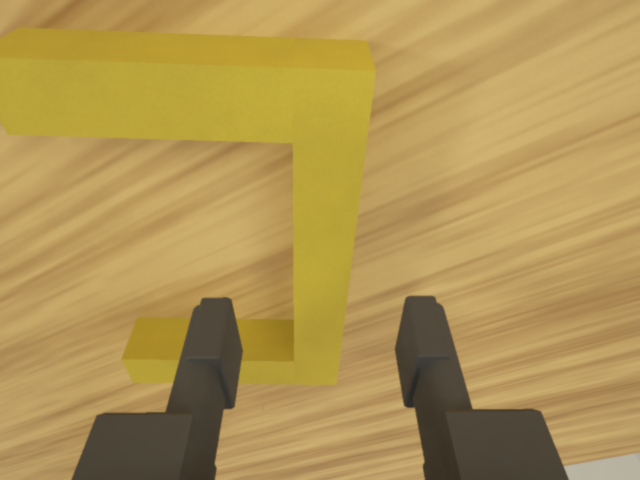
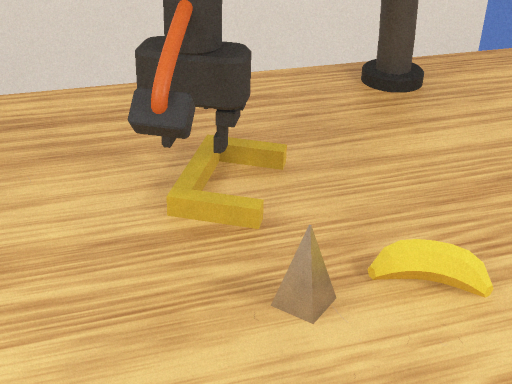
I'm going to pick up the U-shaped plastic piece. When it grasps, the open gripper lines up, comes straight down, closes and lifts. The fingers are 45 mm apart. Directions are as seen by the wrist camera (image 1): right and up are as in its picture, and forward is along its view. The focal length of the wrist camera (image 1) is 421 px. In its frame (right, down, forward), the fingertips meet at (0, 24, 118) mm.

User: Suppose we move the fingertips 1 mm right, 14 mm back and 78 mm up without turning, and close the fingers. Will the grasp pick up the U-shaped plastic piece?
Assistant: No.

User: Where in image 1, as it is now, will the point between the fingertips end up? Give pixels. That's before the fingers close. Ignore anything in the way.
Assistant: (324, 19)
